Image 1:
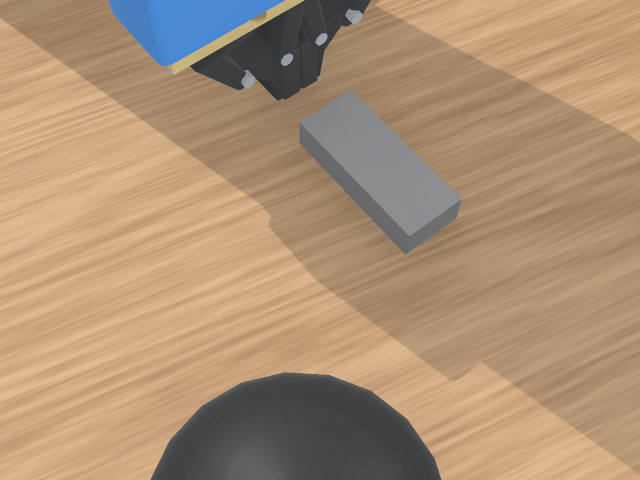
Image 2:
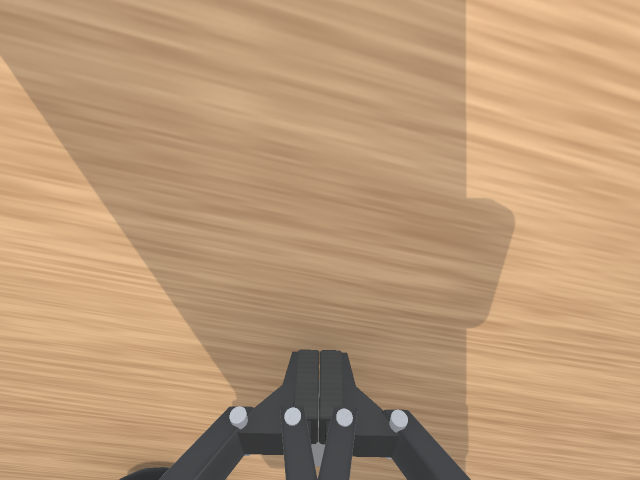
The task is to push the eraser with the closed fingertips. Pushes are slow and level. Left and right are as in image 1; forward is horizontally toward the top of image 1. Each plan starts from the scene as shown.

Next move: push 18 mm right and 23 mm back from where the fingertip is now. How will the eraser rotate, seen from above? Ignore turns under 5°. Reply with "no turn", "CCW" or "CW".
no turn

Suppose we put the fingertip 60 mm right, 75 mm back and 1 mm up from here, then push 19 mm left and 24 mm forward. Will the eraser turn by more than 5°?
No.

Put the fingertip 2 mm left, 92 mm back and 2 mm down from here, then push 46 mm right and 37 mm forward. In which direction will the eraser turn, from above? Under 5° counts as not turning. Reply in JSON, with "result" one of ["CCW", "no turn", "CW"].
{"result": "CCW"}

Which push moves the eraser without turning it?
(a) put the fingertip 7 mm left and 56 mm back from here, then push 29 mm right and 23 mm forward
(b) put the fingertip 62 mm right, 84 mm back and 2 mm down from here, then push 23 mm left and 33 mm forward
(b)

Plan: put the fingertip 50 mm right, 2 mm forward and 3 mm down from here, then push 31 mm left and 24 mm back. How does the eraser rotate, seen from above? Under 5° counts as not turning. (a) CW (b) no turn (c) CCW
c
